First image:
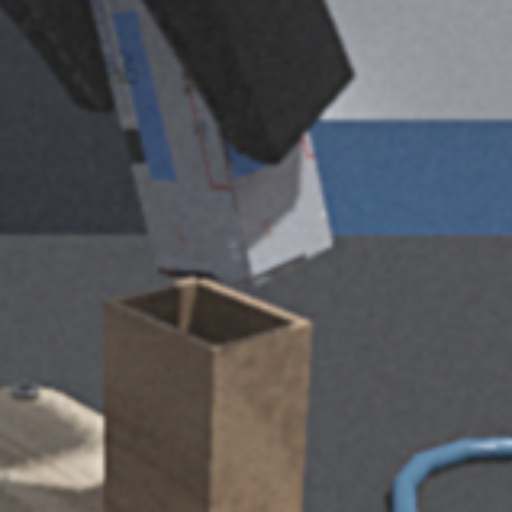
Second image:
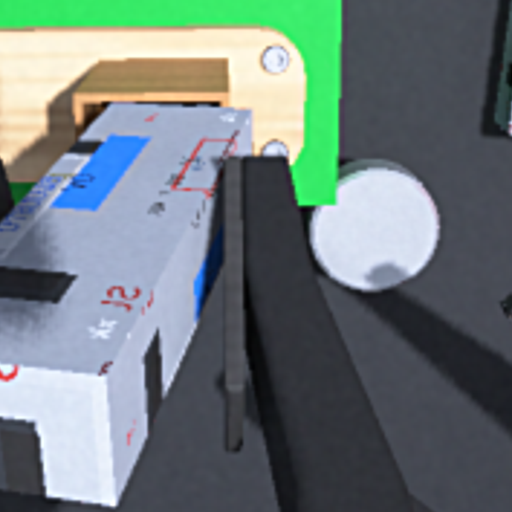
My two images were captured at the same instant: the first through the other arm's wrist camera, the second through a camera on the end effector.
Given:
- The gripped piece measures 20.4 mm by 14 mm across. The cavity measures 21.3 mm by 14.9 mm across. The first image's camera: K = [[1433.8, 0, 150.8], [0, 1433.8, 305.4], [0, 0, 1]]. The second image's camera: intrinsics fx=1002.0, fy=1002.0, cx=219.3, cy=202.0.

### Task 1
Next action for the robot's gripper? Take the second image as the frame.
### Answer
Tilt the gripped piece's rear end 12° to the right and 8° toward the top of the picture, pivoting on its tip. Shift the gripped piece 5.3 mm to the left and 2.1 mm toward the bottom of the picture. Then slide it straight in.
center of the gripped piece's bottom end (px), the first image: (244, 265)
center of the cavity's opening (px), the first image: (205, 311)
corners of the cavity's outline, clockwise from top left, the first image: (116, 301), (196, 281), (298, 322), (216, 346)
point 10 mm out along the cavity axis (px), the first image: (207, 242)
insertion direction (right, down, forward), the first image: [-0.01, 0.94, 0.34]
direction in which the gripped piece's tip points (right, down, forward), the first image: [0.24, 0.94, 0.26]
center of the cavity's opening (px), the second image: (153, 148)
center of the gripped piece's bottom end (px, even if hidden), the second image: (185, 147)
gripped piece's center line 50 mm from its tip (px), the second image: (66, 328)
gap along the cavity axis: 7.7 mm
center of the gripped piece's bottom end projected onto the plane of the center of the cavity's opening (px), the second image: (187, 135)
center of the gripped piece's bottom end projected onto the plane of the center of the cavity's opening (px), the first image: (242, 319)
